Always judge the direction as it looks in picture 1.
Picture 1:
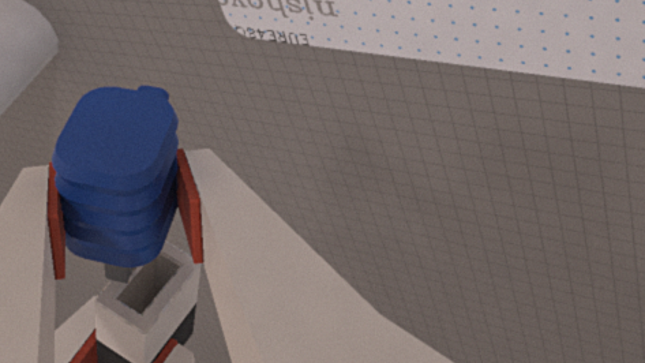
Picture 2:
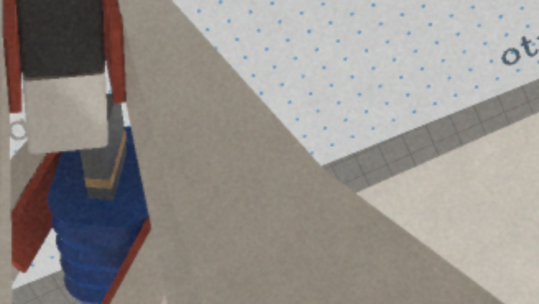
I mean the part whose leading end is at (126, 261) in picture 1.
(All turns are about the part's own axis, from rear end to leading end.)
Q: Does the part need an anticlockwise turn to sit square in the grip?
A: Yes
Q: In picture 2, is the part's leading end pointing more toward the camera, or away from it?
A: Toward
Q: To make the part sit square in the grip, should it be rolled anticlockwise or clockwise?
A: Anticlockwise
